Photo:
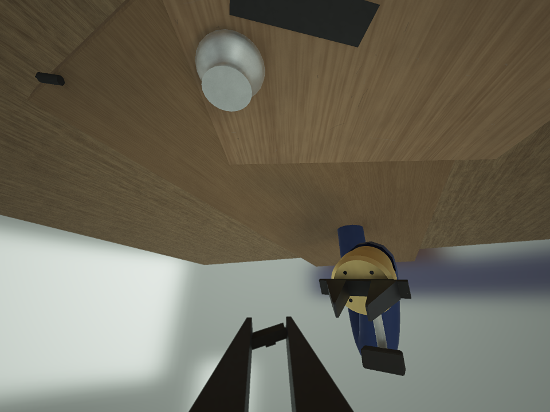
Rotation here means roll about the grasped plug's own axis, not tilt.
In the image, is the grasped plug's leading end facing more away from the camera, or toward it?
Away
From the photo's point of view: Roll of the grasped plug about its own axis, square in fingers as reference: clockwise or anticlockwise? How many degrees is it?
Anticlockwise, 16 degrees
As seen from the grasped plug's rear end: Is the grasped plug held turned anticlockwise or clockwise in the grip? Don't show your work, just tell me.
Anticlockwise
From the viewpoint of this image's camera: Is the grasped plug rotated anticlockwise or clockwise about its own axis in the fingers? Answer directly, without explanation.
Anticlockwise
